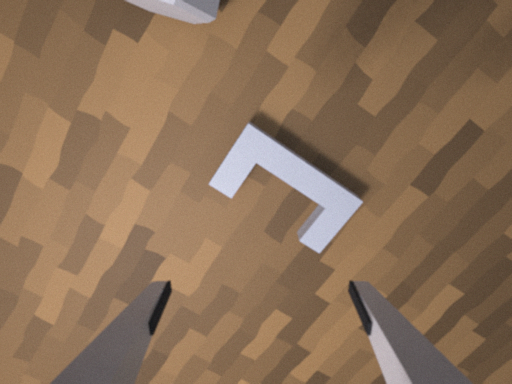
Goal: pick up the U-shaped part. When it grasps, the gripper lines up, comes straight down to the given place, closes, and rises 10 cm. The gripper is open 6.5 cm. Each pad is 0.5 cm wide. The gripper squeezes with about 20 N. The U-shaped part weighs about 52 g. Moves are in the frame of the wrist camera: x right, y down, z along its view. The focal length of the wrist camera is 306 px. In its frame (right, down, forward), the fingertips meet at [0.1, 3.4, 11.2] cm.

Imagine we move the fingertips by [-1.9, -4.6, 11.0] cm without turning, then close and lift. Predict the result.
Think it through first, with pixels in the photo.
Open fingertips: [188, 175] and [277, 175]
Their height above the table: 2.3 cm
Way in: clear.
Between the pads: nothing. They close 0.6 cm short of it.
Answer: The fingers miss it, and close on air.
